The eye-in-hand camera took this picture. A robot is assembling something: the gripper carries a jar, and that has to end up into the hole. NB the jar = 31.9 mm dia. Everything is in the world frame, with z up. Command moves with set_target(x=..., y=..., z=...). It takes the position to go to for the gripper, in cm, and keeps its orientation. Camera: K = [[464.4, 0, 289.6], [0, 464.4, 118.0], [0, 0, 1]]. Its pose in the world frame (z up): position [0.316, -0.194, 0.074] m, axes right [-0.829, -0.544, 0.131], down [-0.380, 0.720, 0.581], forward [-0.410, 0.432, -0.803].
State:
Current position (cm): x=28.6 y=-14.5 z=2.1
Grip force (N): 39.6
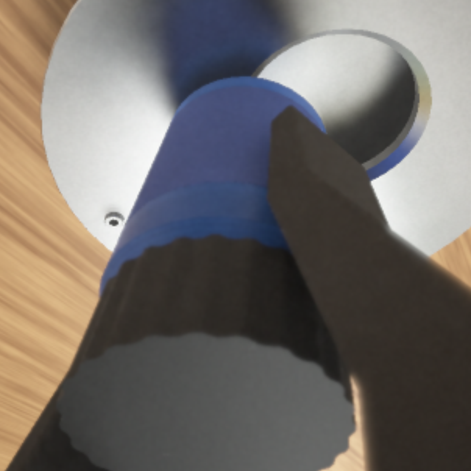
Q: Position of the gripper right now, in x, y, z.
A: x=28.6 y=-14.5 z=2.1
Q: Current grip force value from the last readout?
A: 39.6 N
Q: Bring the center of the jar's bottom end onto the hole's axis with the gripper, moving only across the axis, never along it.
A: set_target(x=27.1, y=-15.6, z=2.1)
